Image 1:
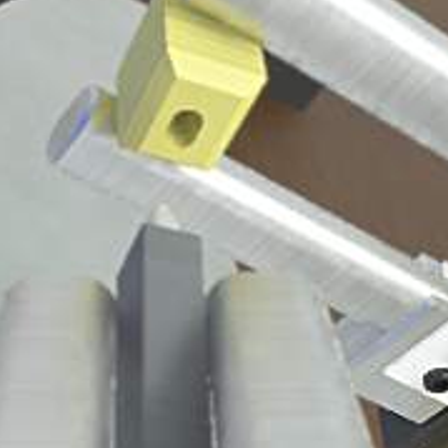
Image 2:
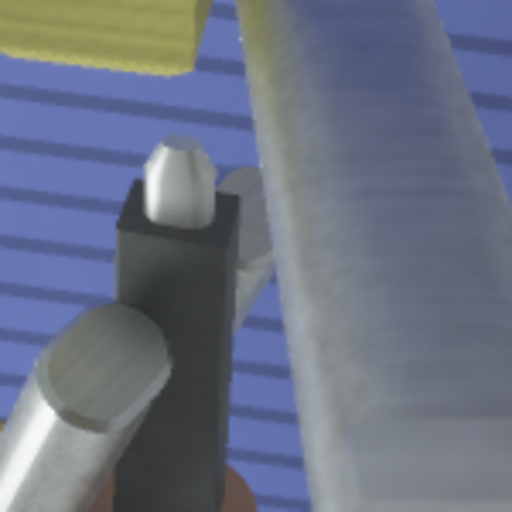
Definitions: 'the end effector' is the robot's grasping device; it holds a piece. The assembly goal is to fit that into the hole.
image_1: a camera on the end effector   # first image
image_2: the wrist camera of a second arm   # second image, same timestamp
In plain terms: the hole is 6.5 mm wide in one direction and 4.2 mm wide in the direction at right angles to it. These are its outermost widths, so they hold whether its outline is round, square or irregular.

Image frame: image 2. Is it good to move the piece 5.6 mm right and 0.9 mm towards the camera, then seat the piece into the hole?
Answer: No. That move goes the wrong way. Twist the piece 3 deg clockwise, as seen from its tail end. Shift the piece 5.6 mm left and 0.9 mm towards the camera. Then guide it straight in.

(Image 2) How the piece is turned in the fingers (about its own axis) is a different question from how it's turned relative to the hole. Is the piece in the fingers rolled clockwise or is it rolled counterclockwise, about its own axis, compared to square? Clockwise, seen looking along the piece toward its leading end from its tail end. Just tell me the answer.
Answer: clockwise

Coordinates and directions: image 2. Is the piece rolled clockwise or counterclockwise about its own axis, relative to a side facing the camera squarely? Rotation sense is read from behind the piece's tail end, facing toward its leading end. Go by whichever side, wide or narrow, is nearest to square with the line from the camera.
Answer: counterclockwise
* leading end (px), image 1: [157, 214]
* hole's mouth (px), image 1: [183, 129]
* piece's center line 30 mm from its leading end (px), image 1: [160, 409]
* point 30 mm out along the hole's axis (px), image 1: [199, 305]
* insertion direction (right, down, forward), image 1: [-0.01, -0.75, 0.67]
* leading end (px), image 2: [181, 142]
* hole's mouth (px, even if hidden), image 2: [117, 35]
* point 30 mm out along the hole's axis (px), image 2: [113, 319]
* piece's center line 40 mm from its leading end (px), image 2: [170, 473]
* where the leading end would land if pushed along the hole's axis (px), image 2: [185, 31]
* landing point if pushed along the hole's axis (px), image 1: [153, 156]
